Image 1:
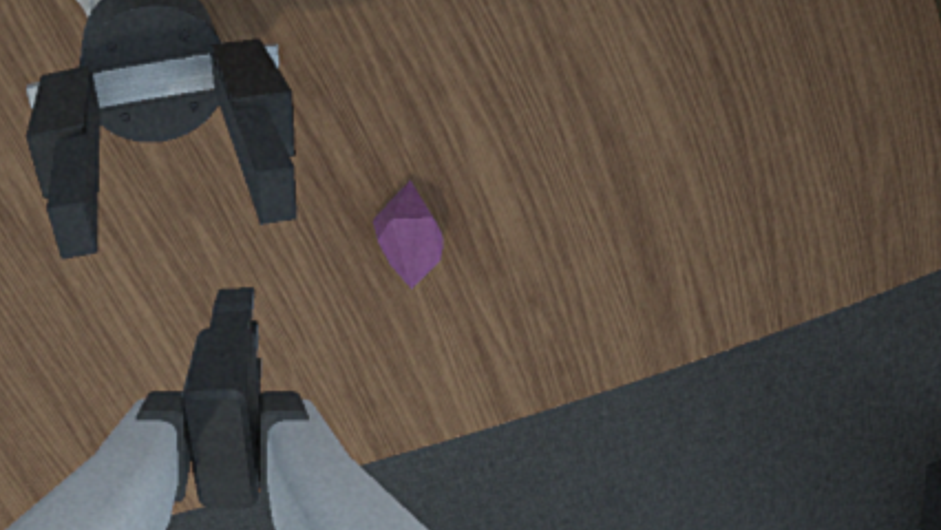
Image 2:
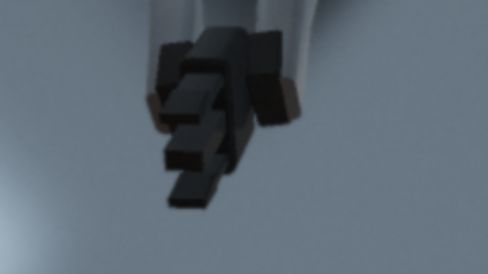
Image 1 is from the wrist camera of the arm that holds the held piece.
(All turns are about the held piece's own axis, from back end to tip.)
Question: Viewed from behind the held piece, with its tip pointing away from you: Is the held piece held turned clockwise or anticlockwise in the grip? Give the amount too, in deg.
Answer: 6.3° anticlockwise
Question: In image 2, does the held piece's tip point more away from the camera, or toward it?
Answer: Toward
